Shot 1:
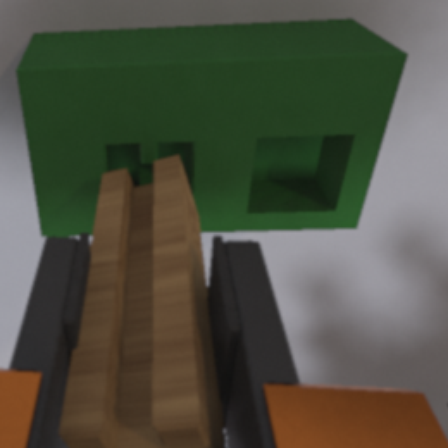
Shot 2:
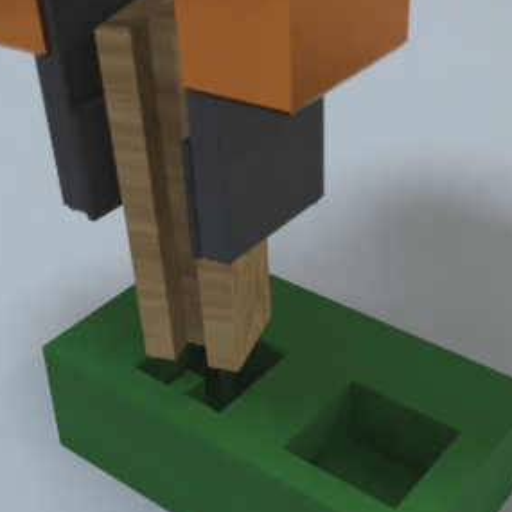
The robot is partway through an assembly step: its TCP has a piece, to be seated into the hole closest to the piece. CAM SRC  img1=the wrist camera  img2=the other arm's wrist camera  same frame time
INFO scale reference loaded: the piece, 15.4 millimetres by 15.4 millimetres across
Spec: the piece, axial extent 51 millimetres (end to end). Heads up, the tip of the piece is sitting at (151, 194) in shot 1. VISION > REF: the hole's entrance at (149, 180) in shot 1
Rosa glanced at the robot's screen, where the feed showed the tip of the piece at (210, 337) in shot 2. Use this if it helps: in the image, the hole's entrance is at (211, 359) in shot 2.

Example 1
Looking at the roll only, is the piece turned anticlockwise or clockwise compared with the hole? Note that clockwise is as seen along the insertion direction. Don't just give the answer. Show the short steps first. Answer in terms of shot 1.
Across its tip, its midline runs from (117, 202) to (186, 186)
Matched to the hole, that would run from (115, 193) to (188, 194)
So it's rolled about 17° anticlockwise
Final answer: Anticlockwise
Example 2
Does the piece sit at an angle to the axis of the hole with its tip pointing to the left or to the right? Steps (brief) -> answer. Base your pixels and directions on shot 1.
Tip at (151, 194)
30 mm back along its center line: (150, 313)
If it were straight, that would be at (165, 313)
The difference has a component of 15.6 px to the left
At about 6.74 px/mm, that's 15.6 / 6.74 = 2.3 mm
Its rear end leans asin(2.3 / 30) = 4° that way, so its tip points to the right
Final answer: Right
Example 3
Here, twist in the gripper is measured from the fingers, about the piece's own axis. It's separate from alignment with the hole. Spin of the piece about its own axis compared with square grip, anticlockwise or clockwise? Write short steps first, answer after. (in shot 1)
Across its tip, its midline runs from (117, 202) to (186, 186)
Square in the fingers, that would run from (115, 193) to (188, 194)
So it's rolled about 17° anticlockwise
Final answer: Anticlockwise
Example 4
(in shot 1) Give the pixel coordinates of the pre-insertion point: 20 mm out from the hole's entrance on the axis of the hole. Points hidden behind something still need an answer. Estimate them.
(157, 245)
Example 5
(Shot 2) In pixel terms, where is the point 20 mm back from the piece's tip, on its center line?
(198, 228)
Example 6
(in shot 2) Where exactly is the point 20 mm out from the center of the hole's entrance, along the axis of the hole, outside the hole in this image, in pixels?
(207, 257)
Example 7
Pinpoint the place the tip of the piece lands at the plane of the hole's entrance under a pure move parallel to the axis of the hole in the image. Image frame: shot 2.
(211, 359)
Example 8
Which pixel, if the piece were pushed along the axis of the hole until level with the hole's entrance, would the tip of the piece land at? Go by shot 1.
(150, 181)
